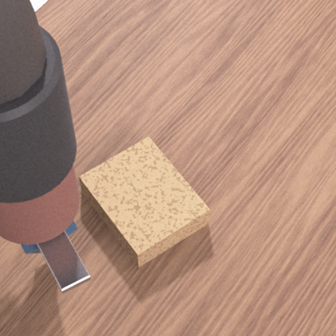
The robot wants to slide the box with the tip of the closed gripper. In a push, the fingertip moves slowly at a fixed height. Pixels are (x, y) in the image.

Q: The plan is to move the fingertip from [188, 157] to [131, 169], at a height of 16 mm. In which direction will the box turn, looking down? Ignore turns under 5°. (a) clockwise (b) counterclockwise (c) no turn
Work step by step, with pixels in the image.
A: In the image, it goes mostly left.
The center of mass is at [143, 200].
The push's line passes above the center of mass.
Pushing left, above the center of mass, turns it counterclockwise.
Answer: b
